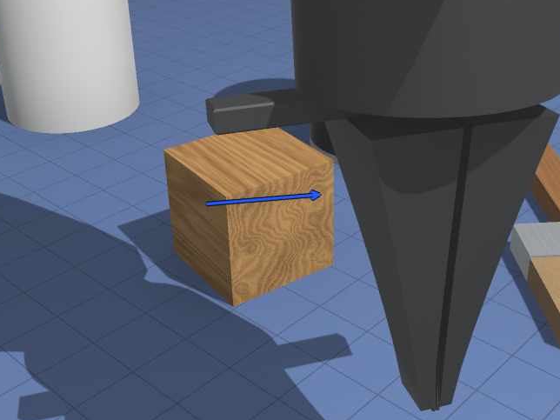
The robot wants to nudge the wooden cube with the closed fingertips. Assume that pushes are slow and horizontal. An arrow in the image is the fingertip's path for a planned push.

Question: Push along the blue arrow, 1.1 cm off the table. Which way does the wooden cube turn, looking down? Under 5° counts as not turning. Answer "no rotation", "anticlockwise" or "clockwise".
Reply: clockwise
